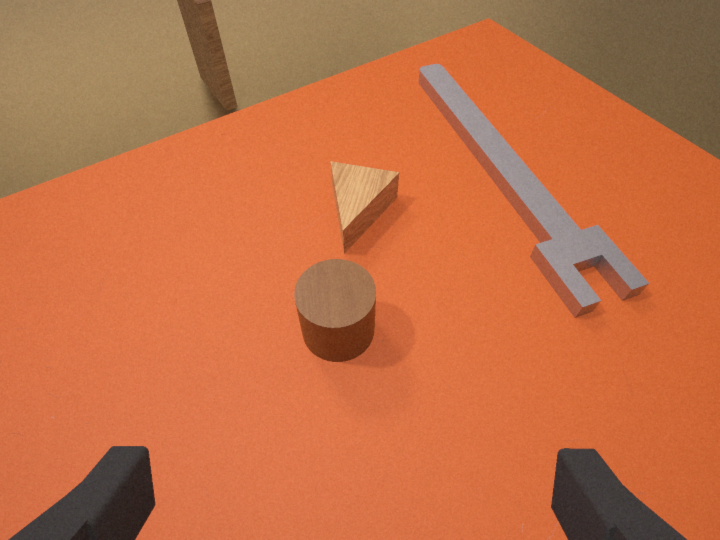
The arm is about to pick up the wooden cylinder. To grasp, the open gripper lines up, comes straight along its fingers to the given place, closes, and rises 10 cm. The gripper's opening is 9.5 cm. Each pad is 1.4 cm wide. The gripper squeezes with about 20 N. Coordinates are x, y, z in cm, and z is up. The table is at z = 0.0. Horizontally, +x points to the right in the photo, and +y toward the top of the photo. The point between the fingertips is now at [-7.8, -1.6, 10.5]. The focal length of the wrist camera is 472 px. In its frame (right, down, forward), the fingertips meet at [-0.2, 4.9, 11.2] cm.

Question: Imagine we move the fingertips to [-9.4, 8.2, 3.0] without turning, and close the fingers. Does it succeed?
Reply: Yes
